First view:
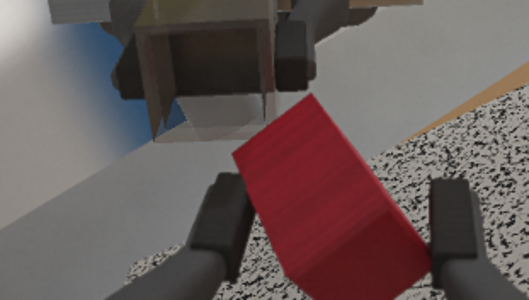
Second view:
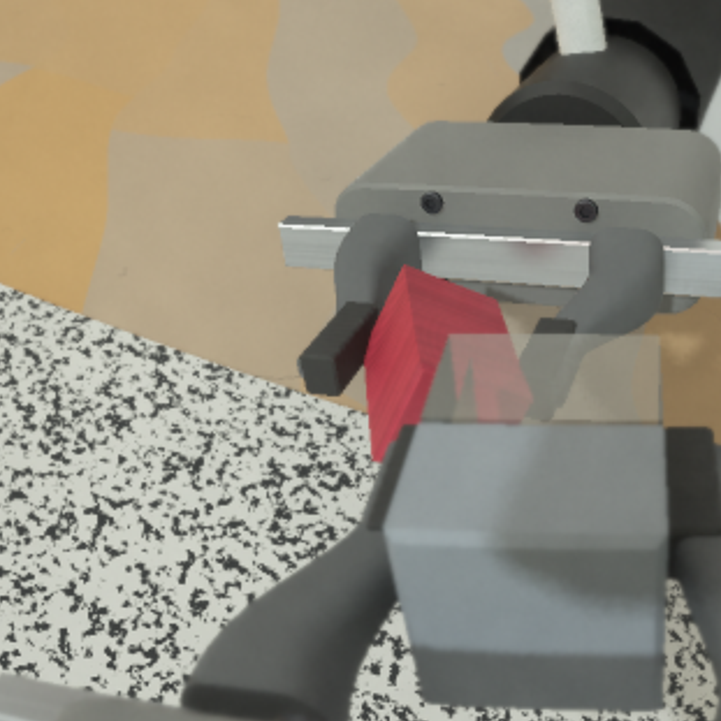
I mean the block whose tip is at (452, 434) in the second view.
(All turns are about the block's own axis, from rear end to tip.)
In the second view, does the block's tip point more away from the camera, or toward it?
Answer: toward
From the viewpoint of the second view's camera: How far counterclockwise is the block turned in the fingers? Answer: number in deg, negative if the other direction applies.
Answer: -30
